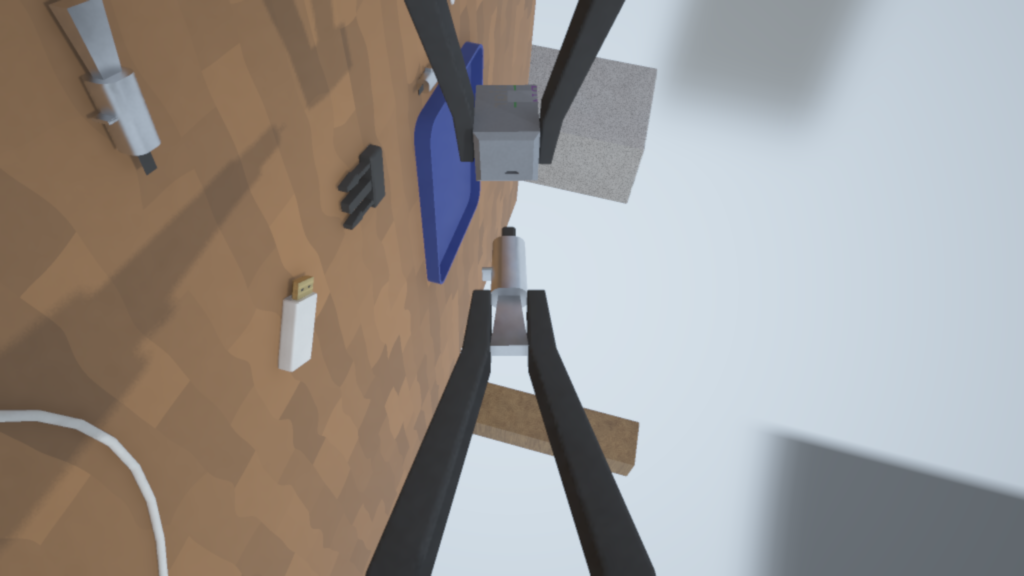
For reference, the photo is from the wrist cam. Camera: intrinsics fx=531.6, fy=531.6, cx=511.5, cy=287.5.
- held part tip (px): [508, 227]
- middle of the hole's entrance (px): [511, 172]
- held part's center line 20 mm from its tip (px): [508, 274]
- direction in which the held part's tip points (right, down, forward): [-0.01, -0.77, 0.64]
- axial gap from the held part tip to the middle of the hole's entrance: 28.9 mm
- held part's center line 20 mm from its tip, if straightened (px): [508, 274]
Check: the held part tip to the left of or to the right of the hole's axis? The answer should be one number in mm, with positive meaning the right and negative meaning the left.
-1.1
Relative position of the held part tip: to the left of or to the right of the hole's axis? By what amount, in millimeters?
left, 1.1 mm
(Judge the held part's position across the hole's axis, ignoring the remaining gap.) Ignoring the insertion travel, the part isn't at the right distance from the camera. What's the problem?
It's too close to the camera.
